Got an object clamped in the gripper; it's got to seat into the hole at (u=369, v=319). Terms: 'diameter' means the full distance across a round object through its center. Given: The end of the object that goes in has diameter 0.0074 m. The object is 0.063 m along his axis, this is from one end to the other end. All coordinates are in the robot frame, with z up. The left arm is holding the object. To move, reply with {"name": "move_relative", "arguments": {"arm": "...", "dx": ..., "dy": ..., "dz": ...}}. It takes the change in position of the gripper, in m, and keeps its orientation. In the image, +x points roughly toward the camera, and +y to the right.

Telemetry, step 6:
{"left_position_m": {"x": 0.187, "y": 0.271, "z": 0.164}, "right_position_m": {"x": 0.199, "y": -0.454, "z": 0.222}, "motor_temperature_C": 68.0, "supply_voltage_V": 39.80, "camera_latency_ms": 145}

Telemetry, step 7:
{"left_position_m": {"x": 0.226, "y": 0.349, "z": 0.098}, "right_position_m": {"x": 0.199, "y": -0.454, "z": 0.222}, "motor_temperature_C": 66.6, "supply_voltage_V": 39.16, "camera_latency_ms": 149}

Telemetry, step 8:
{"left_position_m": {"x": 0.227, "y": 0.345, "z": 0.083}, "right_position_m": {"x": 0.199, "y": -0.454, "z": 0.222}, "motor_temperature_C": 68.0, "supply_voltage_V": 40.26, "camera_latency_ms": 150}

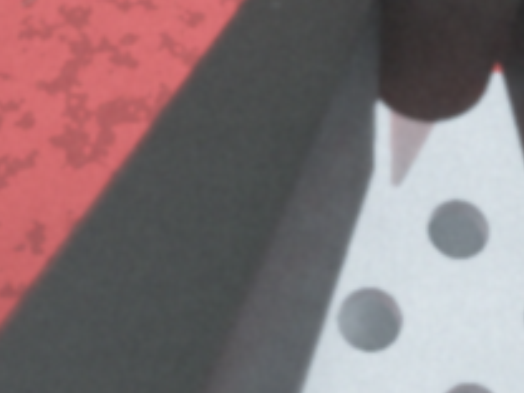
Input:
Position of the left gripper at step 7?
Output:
{"x": 0.226, "y": 0.349, "z": 0.098}

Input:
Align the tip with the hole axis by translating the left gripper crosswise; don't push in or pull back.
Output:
{"name": "move_relative", "arguments": {"arm": "left", "dx": 0.013, "dy": 0.000, "dz": 0.000}}
